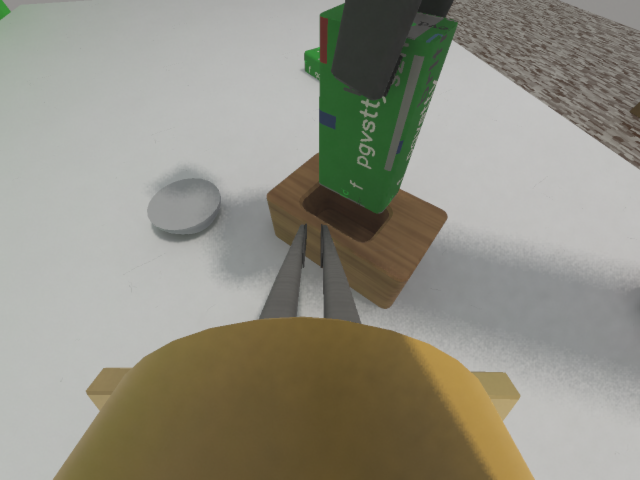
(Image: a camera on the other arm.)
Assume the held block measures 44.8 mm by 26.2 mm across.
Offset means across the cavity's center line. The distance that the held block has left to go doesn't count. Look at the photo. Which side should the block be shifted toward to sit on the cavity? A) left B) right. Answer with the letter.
A

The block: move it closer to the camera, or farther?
Closer

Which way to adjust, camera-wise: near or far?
Near.

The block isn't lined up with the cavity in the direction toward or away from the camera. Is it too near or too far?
Too far
